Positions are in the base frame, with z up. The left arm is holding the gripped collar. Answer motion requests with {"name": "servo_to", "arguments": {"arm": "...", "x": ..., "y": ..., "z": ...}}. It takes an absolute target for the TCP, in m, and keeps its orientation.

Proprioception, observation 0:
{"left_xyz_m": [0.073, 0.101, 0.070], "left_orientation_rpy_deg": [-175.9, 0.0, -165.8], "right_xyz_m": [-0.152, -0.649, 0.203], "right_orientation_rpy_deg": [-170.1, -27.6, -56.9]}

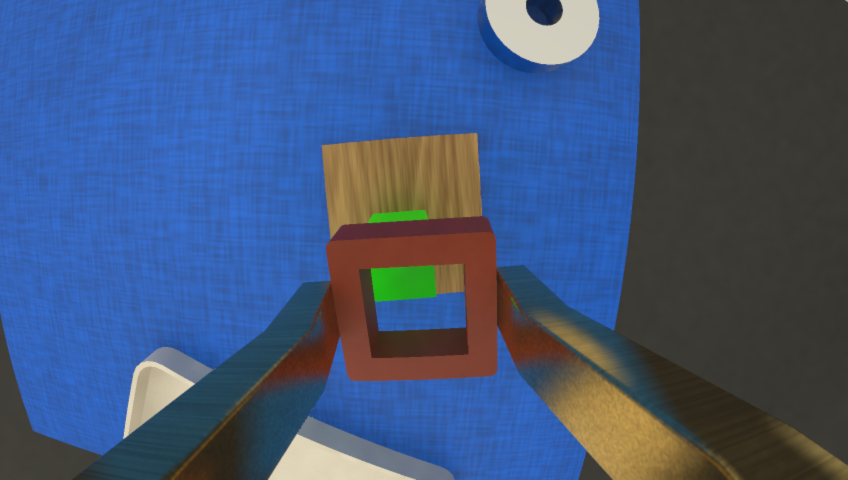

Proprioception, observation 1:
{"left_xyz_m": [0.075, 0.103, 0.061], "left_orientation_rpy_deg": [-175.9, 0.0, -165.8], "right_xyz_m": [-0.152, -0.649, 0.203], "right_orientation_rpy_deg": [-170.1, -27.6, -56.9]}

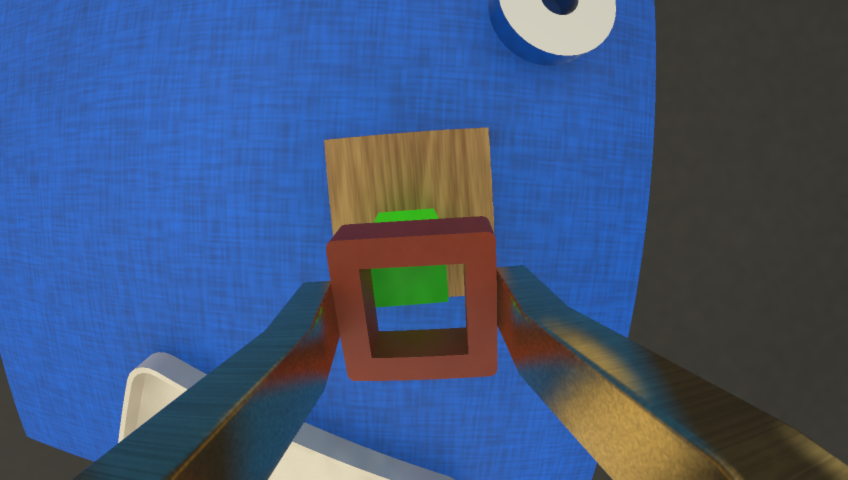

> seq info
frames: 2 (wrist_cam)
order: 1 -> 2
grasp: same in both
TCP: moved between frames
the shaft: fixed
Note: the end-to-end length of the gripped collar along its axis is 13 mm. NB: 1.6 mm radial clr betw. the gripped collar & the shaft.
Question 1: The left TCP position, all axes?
[0.075, 0.103, 0.061]
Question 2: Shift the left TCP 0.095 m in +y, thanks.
{"name": "servo_to", "arguments": {"arm": "left", "x": 0.075, "y": 0.198, "z": 0.061}}
